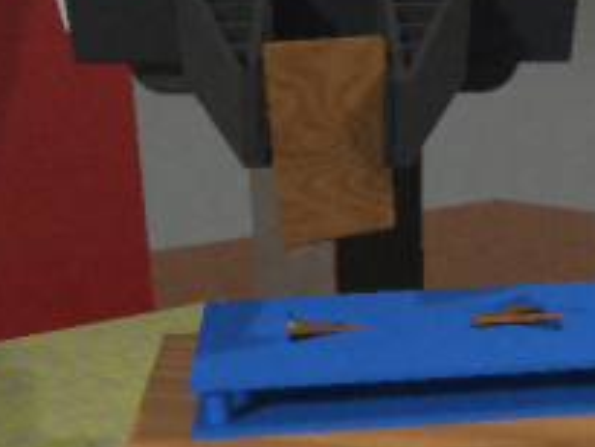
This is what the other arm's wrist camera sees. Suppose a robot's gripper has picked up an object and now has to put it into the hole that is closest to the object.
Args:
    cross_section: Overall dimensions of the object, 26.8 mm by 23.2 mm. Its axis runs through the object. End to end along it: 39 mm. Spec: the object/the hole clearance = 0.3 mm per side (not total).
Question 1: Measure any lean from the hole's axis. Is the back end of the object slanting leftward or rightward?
It slants leftward.
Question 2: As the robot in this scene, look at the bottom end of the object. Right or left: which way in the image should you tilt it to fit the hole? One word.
left
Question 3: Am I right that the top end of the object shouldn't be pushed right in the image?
No
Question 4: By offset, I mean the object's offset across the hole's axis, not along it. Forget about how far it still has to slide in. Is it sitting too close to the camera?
Yes
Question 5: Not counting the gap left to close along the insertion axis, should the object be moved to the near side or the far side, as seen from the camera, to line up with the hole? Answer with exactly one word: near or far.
far
